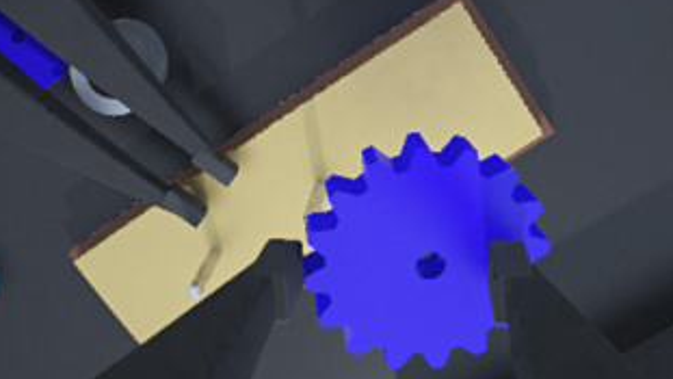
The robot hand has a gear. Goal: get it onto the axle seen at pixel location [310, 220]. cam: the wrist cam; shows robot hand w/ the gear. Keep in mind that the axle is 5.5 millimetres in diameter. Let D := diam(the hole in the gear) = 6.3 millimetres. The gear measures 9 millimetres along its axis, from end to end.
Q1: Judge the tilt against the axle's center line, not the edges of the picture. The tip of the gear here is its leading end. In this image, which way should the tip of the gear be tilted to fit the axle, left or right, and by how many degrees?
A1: Right, 10 degrees
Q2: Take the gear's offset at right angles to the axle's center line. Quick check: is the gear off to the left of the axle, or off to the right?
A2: It's off to the right.
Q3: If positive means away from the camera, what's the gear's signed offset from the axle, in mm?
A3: -37.5 mm
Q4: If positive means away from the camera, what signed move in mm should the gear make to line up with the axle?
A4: +37.5 mm
